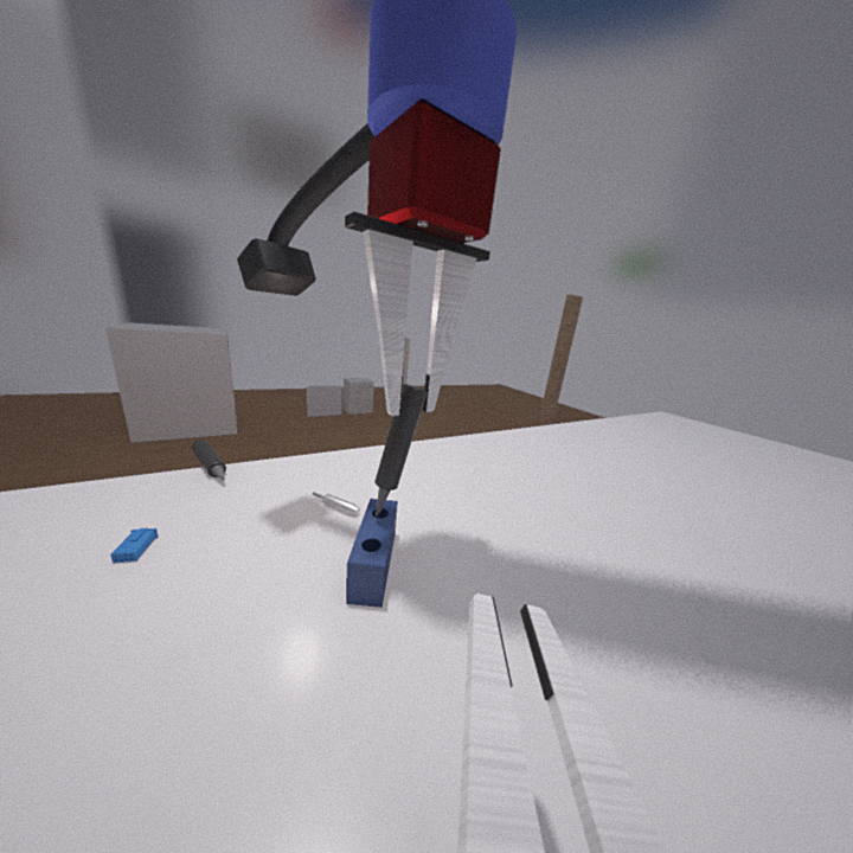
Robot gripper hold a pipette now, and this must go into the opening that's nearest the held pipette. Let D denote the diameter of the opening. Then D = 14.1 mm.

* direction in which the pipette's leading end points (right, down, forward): [-0.29, 0.94, 0.18]
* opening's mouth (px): (380, 513)
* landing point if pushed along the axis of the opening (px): (376, 522)

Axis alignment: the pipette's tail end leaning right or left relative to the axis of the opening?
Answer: right

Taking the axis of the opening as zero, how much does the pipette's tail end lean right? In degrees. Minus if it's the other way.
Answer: +12
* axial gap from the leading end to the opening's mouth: 6 mm

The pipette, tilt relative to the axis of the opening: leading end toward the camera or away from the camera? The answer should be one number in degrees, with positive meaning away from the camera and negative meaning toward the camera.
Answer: -7

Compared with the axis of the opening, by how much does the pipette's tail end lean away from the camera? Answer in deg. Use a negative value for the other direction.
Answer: +7

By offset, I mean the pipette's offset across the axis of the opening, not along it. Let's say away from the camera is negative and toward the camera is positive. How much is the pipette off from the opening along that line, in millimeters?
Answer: +12 mm

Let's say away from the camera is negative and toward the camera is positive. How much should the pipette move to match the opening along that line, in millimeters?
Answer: -12 mm
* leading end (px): (376, 515)
